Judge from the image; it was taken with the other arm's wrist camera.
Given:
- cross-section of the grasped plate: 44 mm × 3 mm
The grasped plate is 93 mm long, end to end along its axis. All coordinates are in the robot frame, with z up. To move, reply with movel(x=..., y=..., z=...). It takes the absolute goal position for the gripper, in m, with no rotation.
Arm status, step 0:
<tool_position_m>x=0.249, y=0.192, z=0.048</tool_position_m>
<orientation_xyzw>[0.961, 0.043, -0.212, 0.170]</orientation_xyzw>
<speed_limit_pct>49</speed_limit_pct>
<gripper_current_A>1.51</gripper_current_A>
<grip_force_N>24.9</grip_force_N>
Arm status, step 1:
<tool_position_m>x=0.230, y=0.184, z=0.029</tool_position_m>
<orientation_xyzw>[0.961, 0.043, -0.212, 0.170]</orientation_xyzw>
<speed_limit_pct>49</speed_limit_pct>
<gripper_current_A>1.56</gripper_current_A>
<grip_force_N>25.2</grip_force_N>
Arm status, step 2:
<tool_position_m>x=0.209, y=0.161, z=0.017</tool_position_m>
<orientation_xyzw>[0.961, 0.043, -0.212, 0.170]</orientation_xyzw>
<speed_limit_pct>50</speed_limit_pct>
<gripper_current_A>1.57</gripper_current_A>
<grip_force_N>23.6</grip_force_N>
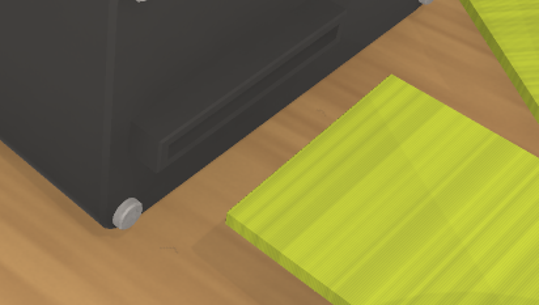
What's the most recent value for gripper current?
1.57 A
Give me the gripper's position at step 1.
x=0.230, y=0.184, z=0.029
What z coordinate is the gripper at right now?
0.017
